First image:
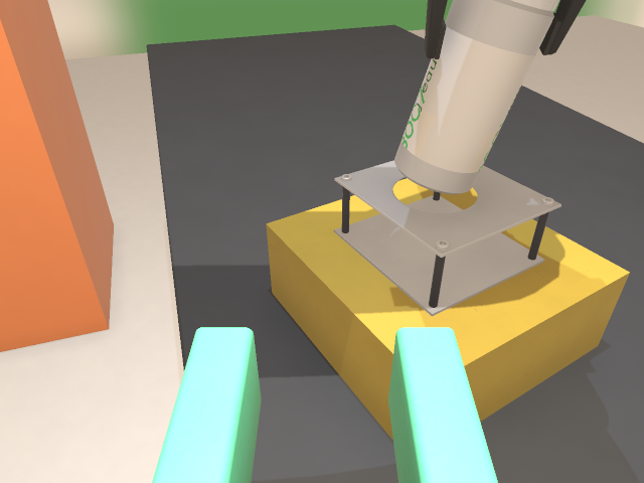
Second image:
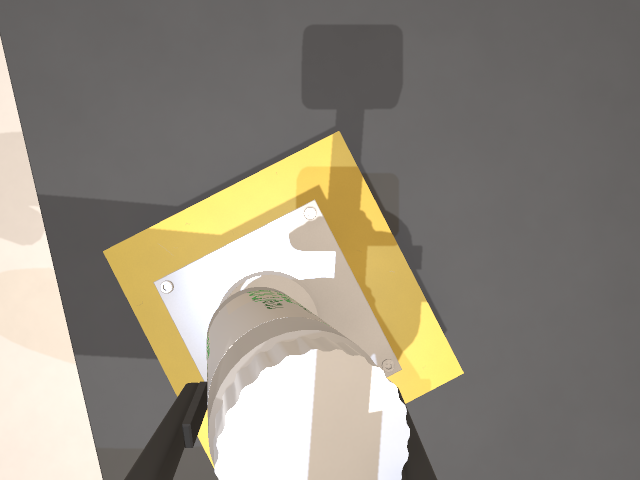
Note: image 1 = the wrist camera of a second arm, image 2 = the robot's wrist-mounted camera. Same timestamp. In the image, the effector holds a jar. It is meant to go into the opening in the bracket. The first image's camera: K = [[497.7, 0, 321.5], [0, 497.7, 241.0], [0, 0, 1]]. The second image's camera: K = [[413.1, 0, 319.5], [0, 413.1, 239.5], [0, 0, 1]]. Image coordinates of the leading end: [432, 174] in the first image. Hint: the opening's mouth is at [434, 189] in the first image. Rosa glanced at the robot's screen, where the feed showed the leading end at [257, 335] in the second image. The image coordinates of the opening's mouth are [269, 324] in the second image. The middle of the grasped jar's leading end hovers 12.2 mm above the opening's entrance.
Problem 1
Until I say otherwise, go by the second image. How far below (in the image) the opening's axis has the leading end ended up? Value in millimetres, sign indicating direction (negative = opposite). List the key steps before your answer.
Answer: Leading end at [257, 335], opening at [269, 324]
Gap along the axis ≈ 12.2 mm
Pushed straight in, it lands at [261, 330]
Its miss has a component of 6.1 px toward the bottom of the picture
Scale that way ≈ 1.96 px/mm
Offset = 6.1 / 1.96 = 3.1 mm
So: 3.1
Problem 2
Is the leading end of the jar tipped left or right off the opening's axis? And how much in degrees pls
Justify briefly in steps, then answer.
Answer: Leading end at [257, 335]
50 mm back along its center line: [274, 367]
If it were straight, that would be at [238, 366]
The difference has a component of 35.4 px right
At about 2.77 px/mm, that's 35.4 / 2.77 = 12.8 mm
Its back end leans asin(12.8 / 50) = 15° that way, so its leading end points left
So: 15° left
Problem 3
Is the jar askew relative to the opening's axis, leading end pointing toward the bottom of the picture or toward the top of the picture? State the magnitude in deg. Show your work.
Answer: Leading end at [257, 335]
50 mm back along its center line: [274, 367]
If it were straight, that would be at [238, 366]
The difference has a component of 2.3 px toward the bottom of the picture
At about 2.77 px/mm, that's 2.3 / 2.77 = 0.8 mm
Its back end leans asin(0.8 / 50) = 1° that way, so its leading end points toward the top of the picture
So: 1° up
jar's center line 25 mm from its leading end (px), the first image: [448, 135]
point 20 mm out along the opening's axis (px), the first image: [439, 159]
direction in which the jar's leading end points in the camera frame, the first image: [-0.25, 0.80, 0.55]
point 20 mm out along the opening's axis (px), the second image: [264, 332]
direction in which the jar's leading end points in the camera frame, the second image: [-0.27, -0.01, 0.96]
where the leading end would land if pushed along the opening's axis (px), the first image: [429, 192]
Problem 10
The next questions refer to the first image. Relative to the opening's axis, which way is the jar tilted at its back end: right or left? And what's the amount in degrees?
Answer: 14° right
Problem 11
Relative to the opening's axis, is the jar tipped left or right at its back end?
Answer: right
